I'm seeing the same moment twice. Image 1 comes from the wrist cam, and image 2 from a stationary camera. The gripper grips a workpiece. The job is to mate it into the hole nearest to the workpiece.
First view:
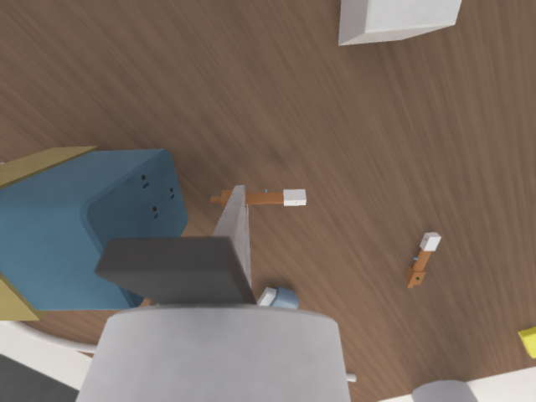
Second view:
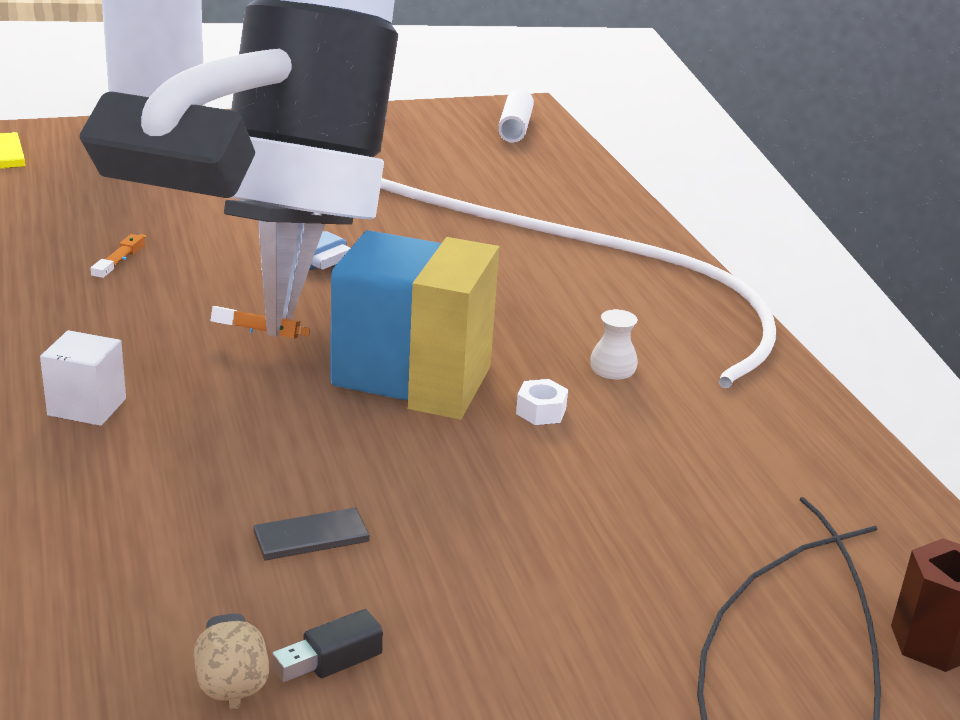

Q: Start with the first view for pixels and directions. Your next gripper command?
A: Twist the workpiece 24° clockwise, as seen from its back end. Shift the workpiece 2.1 mm up in the image. Then push it straight in.

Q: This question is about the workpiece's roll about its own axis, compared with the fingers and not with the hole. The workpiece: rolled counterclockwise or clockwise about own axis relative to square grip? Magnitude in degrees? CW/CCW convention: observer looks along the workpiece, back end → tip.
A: Hard to tell from this view: probably between 5° clockwise and 41° counterclockwise. A closer look or another angle would help.

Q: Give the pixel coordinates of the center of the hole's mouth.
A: [173, 196]

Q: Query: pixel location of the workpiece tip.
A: [210, 199]

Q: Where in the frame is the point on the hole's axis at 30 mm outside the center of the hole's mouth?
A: [233, 194]

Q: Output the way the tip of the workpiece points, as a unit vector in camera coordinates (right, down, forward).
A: [-1.00, 0.03, 0.04]

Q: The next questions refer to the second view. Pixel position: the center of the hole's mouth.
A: [347, 343]

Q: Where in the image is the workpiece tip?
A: [309, 332]

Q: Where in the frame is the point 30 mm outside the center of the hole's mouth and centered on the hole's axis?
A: [284, 331]

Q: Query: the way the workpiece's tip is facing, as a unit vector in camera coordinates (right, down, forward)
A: [0.96, 0.19, -0.21]

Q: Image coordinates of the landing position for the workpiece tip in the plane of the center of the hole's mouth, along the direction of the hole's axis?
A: [349, 340]

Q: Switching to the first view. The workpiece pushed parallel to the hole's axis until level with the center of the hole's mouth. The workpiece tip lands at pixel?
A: [173, 200]
